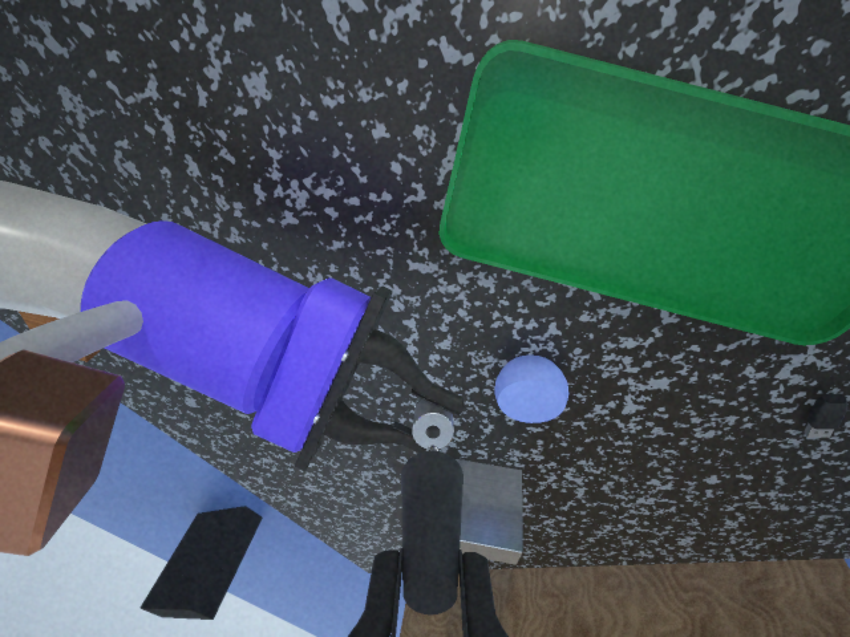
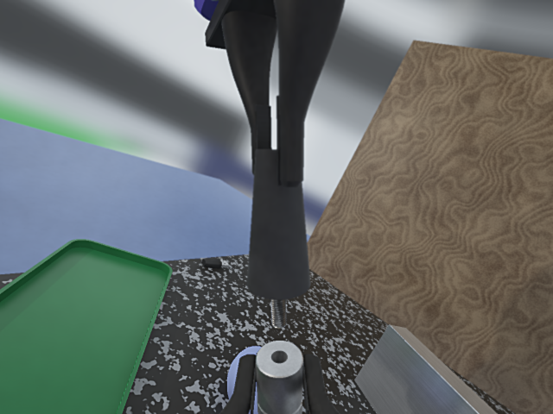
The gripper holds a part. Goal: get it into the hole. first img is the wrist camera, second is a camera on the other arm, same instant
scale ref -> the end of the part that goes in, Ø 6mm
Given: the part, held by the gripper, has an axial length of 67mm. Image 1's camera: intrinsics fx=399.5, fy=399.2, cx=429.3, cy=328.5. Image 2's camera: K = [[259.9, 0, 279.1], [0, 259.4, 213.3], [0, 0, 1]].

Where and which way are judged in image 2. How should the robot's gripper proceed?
It's lined up and straight, so guide it straight in.
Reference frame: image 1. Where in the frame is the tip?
[432, 451]
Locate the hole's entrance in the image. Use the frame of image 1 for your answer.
[433, 432]
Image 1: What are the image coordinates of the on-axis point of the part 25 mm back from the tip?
[432, 489]
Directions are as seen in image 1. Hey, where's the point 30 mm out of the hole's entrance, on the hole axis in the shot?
[432, 471]
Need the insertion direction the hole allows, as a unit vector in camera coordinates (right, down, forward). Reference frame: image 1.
[0.02, -0.27, 0.96]
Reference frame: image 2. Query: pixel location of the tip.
[279, 323]
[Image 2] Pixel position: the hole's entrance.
[279, 356]
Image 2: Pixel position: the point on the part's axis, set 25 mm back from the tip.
[278, 265]
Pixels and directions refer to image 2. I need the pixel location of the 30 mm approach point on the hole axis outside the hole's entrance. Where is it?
[278, 291]
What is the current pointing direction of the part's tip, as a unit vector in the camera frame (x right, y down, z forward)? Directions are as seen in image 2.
[0.01, 0.97, 0.24]
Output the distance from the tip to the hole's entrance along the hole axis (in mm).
15.5
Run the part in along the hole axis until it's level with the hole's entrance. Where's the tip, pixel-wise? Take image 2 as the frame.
[279, 356]
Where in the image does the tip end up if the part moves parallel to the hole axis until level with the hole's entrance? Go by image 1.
[433, 432]
